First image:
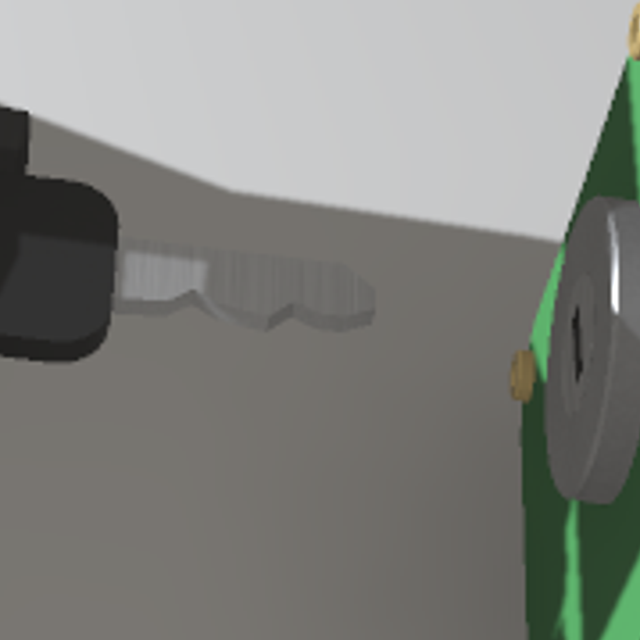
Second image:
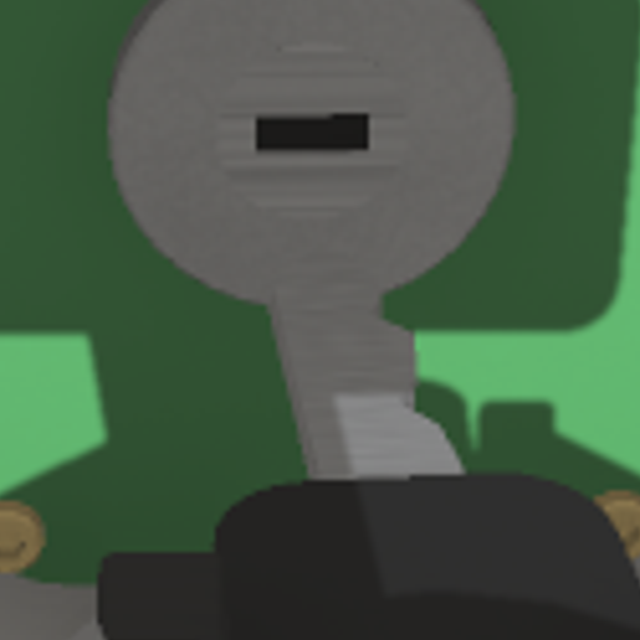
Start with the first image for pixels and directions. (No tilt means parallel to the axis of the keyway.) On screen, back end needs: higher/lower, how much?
Higher, 2°

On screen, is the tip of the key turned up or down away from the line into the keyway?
up

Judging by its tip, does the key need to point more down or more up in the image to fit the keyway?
down

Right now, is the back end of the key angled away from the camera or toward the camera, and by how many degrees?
Toward the camera, 2 degrees

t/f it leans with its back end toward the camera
true

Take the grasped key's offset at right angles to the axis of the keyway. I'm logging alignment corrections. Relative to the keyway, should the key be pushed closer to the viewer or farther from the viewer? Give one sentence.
It should be pushed closer to the viewer.

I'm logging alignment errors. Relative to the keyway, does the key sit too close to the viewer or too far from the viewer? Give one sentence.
It sits too far from the viewer.

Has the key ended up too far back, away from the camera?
Yes
